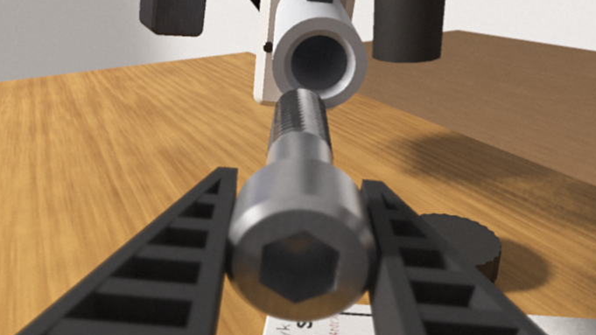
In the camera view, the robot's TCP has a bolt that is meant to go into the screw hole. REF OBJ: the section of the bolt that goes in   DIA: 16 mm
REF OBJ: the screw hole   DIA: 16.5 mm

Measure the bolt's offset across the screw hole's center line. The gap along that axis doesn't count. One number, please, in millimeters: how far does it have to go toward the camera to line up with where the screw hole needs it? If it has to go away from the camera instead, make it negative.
+13.2 mm
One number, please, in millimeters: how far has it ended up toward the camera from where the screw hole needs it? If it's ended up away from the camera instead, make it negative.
-13.2 mm
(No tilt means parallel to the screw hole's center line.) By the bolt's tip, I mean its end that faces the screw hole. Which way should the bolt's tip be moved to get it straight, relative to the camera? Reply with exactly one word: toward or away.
toward
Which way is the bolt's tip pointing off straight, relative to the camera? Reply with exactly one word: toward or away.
away
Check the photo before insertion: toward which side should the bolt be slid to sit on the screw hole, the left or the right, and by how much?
The right, 7.5 mm
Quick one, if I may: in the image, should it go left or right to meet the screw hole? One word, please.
right
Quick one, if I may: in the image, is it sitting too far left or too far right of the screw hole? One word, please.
left
